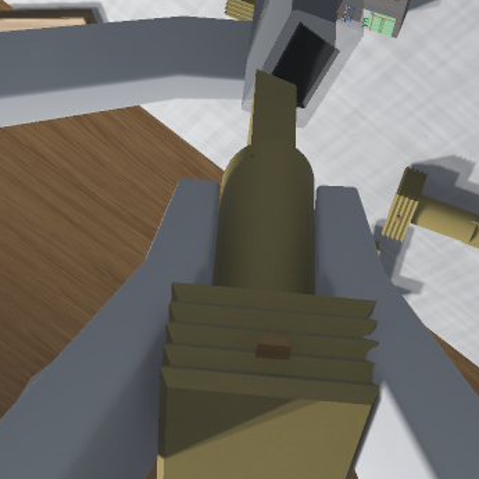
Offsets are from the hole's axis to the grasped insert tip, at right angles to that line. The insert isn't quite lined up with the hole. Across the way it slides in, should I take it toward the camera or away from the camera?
away
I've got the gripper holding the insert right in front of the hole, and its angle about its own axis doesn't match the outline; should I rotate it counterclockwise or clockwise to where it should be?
Rotate it 15.2° clockwise.
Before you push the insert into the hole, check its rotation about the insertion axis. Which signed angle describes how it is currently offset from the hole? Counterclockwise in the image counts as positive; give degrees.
+15.2°
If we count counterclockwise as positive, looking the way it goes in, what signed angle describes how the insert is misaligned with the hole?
15.2°
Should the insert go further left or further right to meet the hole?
right
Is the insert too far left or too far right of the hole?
left
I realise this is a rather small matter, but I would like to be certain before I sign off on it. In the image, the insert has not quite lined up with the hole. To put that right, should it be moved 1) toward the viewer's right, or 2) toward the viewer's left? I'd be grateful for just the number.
1
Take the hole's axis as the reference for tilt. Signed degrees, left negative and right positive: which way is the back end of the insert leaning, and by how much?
+2.1°
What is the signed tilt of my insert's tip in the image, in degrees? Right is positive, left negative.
-2.1°
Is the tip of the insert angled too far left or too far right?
Too far left
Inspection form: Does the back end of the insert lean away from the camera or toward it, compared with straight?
The back end leans 5.6° toward the camera.
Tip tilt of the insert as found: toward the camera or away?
As found, the tip is tilted 5.6° away from the camera.
